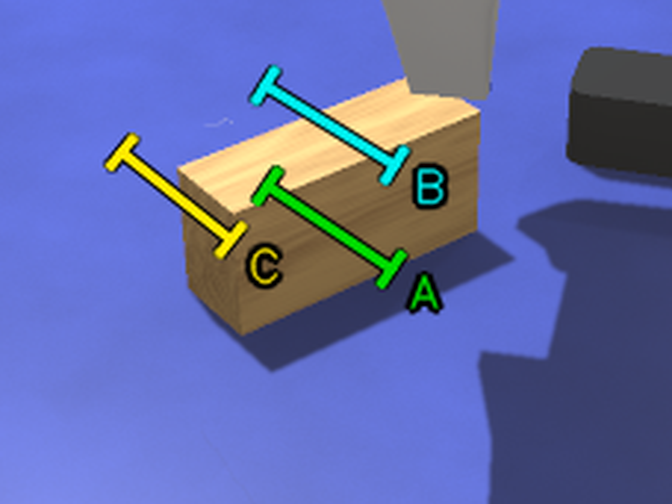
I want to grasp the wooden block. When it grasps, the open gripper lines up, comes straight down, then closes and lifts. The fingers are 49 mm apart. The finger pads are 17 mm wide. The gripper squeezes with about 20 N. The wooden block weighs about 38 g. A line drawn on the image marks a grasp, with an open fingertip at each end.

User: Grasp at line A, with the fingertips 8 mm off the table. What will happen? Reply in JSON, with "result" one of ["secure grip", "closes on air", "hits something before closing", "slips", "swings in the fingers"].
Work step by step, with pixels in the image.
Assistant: Open fingertips: (267, 185) and (391, 269)
Way in: clear.
The fingers overlap it by 27 mm from their tips.
Width at the pads: 24 mm
Once gripped, the pads press on it head-on.
Weight: about 38 g
Center of mass: (333, 200), 0 mm horizontally from the middle of where it's gripped
The pads can hold that.
Answer: {"result": "secure grip"}
